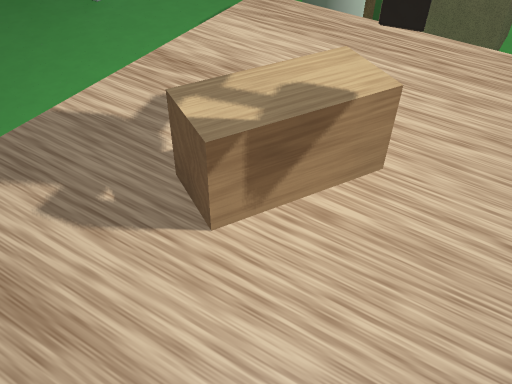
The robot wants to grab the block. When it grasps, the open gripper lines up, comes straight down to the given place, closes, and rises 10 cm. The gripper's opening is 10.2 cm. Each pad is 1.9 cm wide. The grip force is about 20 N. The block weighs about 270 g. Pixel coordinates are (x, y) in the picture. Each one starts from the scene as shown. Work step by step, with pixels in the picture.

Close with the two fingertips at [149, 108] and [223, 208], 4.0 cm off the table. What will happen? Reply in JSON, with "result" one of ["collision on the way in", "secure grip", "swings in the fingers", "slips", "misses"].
Way in: clear.
The fingers overlap it by 2.4 cm from their tips.
Width at the pads: 5.6 cm
Once gripped, the pads press on it head-on.
Weight: about 270 g
Center of mass: [283, 132], 6.2 cm horizontally from the middle of where it's gripped
The pads can hold that.
Answer: {"result": "secure grip"}

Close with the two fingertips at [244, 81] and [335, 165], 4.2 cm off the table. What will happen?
Way in: clear.
The fingers overlap it by 2.1 cm from their tips.
Width at the pads: 5.6 cm
Once gripped, the pads press on it head-on.
Weight: about 270 g
Center of mass: [283, 132], 0.1 cm horizontally from the middle of where it's gripped
The pads can hold that.
Answer: It's held firmly, and lifts cleanly.

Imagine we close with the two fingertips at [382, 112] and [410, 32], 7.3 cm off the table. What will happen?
Way in: clear.
Between the pads: nothing. They close 1.0 cm short of it.
Answer: The fingers miss it, and close on air.

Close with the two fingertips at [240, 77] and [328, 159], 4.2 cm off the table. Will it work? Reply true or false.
Way in: clear.
The fingers overlap it by 2.1 cm from their tips.
Width at the pads: 5.6 cm
Once gripped, the pads press on it head-on.
Weight: about 270 g
Center of mass: [283, 132], 0.2 cm horizontally from the middle of where it's gripped
The pads can hold that.
Answer: true

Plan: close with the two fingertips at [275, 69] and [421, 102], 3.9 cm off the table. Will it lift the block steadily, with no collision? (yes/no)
Way in: clear.
The fingers overlap it by 2.4 cm from their tips.
They meet a corner or a slope.
That's too steep for friction to hold.
Answer: no

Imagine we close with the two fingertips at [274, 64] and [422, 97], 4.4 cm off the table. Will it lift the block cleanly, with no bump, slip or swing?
Way in: clear.
The fingers overlap it by 1.9 cm from their tips.
They meet a corner or a slope.
That's too steep for friction to hold.
Answer: No
